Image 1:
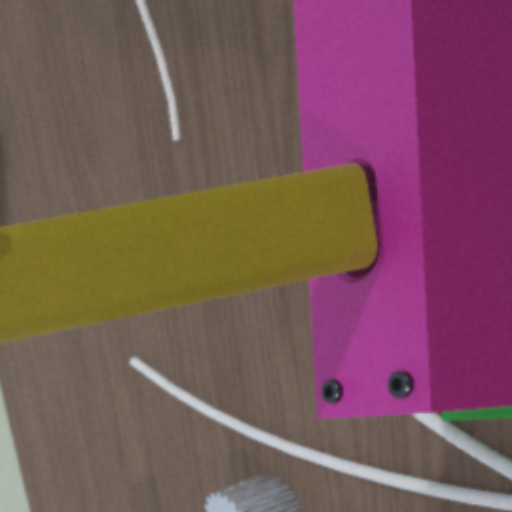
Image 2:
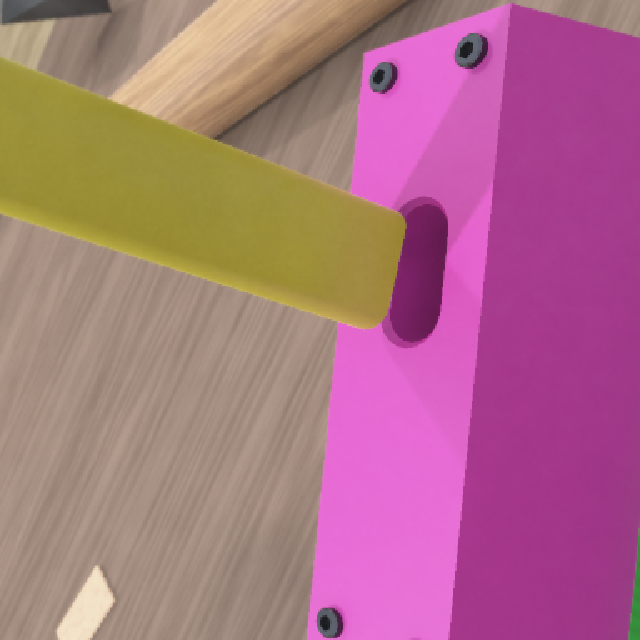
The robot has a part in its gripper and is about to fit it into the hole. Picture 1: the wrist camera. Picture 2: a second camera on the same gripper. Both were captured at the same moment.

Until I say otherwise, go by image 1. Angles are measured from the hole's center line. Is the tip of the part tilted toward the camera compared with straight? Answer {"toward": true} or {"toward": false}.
{"toward": true}
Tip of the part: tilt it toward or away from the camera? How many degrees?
Away, 2°
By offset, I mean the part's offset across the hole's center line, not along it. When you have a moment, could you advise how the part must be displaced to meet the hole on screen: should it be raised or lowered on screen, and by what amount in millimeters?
Lowered, 1.1 mm
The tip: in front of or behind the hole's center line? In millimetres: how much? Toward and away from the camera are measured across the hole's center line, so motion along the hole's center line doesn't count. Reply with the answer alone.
In front, 4.0 mm
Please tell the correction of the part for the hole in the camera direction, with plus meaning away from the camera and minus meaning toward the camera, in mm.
+4.0 mm
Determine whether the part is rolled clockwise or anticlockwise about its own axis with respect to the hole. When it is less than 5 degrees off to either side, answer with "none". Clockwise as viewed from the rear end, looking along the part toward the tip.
none
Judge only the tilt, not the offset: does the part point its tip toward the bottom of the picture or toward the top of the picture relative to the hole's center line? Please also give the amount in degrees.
Up, 9 degrees
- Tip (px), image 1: (359, 215)
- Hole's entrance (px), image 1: (353, 221)
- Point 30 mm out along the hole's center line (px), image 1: (215, 223)
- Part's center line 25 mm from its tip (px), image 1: (238, 239)
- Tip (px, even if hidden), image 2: (380, 271)
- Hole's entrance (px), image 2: (413, 272)
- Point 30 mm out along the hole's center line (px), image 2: (248, 247)
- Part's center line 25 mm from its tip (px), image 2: (257, 227)
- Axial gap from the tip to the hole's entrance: 2.4 mm
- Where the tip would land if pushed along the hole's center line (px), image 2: (392, 272)
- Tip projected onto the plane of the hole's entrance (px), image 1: (370, 215)
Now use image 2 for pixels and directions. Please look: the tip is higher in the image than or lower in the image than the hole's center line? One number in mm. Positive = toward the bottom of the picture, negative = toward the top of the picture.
+0.5
